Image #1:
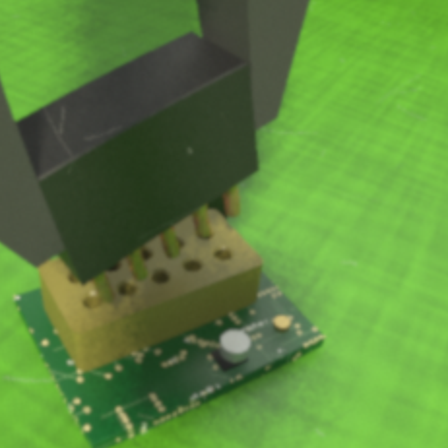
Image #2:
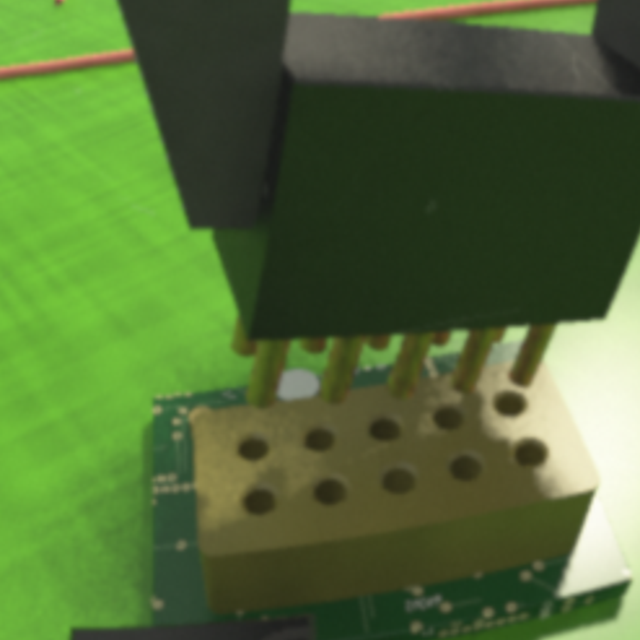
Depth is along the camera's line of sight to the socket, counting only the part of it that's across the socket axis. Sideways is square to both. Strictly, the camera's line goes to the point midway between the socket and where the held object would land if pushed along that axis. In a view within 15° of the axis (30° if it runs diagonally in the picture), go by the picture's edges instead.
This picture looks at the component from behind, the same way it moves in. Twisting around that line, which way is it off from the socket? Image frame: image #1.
Counterclockwise.
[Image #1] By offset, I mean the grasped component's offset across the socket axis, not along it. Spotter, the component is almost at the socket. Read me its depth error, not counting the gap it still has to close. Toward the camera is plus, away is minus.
+3.8 mm
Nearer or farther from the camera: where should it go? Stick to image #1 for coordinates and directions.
farther
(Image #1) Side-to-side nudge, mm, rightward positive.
-2.0 mm
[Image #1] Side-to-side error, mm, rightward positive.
2.0 mm
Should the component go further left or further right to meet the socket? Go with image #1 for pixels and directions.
left
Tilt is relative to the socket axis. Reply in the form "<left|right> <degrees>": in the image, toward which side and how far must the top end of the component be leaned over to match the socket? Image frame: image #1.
right 12
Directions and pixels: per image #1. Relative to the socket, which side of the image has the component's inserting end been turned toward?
Right
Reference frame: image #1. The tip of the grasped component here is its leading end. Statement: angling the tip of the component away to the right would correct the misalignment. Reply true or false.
false
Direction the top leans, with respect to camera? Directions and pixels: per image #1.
Toward the camera.
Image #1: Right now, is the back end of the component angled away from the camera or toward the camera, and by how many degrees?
Toward the camera, 7 degrees
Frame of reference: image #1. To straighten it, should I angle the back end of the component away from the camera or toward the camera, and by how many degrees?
Away from the camera, 7 degrees
